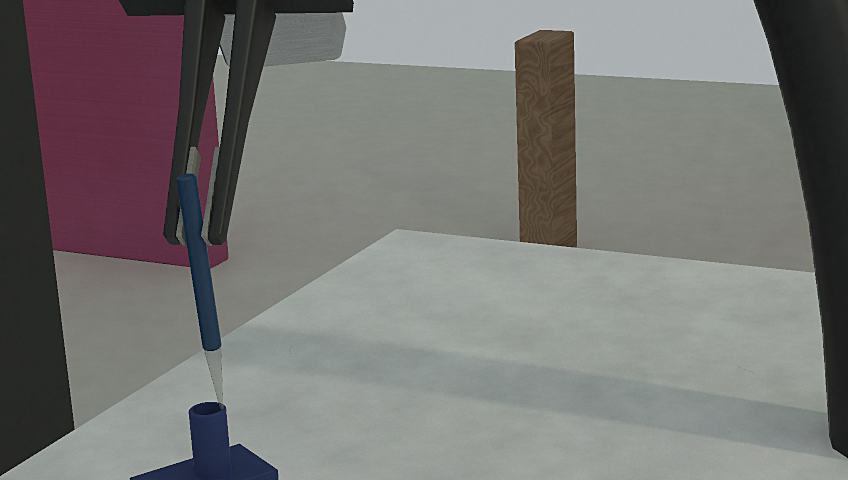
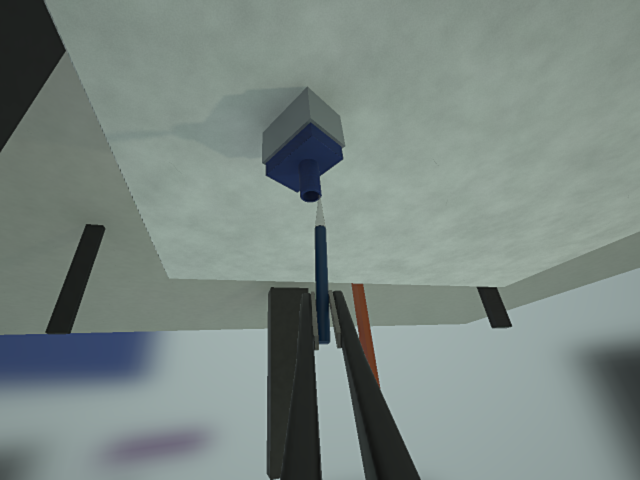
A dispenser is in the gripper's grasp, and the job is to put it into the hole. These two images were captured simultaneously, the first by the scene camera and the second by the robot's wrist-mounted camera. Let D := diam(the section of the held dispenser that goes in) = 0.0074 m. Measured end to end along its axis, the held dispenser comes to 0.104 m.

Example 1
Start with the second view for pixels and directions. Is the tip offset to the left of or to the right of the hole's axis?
Right
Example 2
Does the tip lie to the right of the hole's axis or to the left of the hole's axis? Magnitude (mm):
6.3 mm right
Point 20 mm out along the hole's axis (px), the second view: (312, 218)
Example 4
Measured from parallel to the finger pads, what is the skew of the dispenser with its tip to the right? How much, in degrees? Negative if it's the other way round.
3
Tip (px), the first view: (221, 408)
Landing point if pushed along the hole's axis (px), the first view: (221, 408)
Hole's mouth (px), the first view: (207, 408)
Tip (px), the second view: (319, 195)
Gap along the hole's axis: 0.2 mm
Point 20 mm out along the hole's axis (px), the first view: (203, 365)
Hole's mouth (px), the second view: (310, 196)
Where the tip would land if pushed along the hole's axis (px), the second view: (319, 195)
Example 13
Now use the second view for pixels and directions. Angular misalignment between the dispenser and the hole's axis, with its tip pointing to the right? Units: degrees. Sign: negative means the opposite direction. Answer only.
3
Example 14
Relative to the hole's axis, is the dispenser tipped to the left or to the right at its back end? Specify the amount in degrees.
3° left
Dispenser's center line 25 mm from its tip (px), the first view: (213, 354)
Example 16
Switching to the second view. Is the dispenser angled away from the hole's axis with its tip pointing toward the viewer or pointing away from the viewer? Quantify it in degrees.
0°
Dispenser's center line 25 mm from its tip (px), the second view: (320, 224)
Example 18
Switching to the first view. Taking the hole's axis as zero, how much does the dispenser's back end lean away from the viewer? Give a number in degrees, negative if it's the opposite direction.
1
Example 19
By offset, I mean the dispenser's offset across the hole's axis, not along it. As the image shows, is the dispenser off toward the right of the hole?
Yes
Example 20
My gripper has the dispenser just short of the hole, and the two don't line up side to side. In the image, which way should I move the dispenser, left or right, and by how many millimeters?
Left, 6.1 mm
